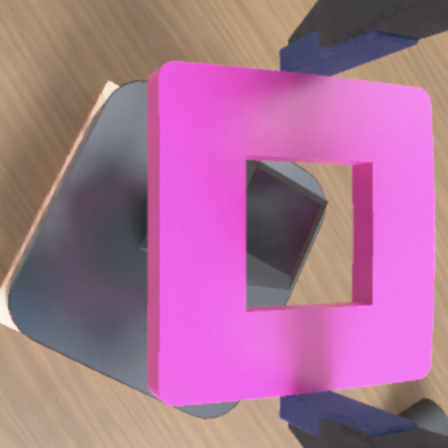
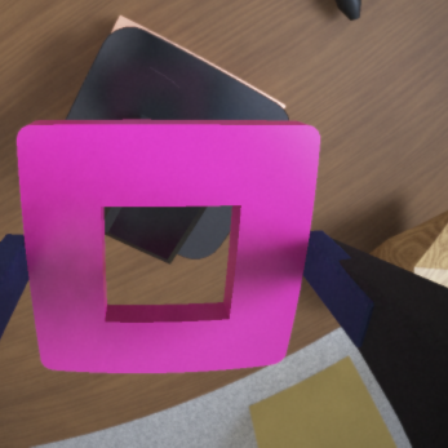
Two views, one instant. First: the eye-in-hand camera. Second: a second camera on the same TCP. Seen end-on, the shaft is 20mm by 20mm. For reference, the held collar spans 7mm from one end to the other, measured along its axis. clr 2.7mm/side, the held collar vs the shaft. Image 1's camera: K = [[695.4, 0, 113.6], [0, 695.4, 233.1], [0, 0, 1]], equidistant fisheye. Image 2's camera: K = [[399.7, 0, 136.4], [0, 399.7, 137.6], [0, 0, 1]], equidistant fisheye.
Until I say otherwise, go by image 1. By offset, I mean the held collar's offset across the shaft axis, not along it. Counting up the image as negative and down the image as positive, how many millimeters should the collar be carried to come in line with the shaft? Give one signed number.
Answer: -3 mm
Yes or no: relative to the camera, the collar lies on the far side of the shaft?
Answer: No
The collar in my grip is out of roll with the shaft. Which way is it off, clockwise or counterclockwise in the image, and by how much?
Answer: Counterclockwise, by 27°.
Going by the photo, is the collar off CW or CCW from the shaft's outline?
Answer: It's off 27° CCW.
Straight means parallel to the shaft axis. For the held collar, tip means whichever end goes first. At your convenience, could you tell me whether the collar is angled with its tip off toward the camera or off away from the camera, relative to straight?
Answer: Toward
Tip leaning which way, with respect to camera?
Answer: Toward the camera.
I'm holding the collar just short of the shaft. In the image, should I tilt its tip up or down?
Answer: Down
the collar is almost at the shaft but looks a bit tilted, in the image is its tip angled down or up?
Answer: its tip is angled up.
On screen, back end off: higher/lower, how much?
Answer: Lower, 2°
